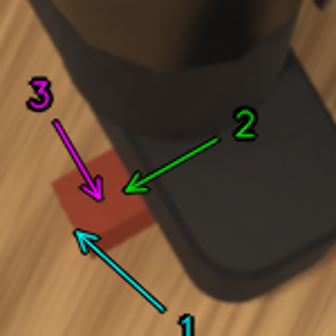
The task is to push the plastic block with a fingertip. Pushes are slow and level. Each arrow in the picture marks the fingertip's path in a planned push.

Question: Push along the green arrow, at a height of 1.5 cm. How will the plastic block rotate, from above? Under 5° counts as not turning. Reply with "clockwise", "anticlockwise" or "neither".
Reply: neither
